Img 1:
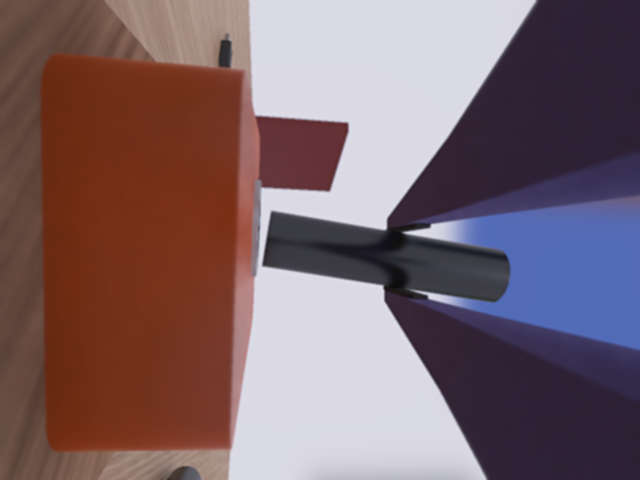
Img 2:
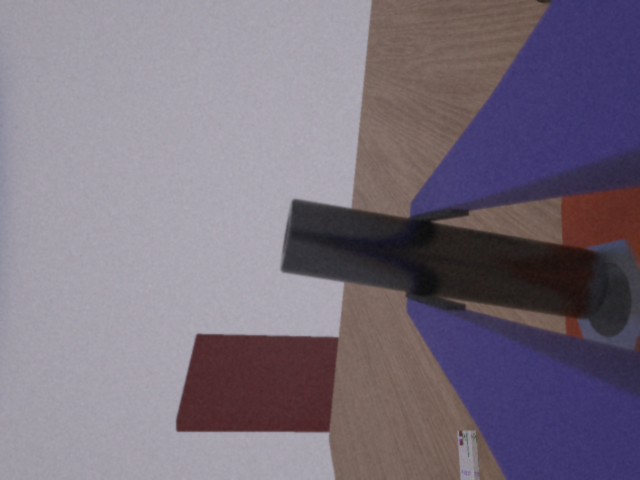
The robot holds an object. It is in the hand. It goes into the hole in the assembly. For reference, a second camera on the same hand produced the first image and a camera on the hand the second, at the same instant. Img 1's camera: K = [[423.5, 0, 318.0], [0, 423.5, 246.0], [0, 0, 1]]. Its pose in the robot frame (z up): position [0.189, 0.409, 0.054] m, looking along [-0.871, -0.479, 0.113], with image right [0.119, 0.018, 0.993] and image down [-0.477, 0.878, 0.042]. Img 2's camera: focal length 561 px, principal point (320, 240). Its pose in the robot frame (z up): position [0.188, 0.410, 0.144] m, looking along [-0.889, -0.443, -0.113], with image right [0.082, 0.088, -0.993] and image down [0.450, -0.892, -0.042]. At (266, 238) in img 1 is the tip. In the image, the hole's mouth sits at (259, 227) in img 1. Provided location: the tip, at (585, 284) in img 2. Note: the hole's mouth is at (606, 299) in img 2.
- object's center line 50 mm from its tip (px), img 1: (405, 261)
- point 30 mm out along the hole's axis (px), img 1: (348, 231)
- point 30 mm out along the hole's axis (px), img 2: (499, 295)
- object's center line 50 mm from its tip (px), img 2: (413, 256)
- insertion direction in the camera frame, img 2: [0.99, 0.04, 0.11]
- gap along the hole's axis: 0.2 cm
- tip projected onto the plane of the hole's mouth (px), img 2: (594, 284)
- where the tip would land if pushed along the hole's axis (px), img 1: (259, 238)

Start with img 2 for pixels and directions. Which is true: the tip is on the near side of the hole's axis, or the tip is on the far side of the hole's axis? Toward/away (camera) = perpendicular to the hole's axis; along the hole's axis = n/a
far side

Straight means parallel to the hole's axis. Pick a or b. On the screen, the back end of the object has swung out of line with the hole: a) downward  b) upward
b
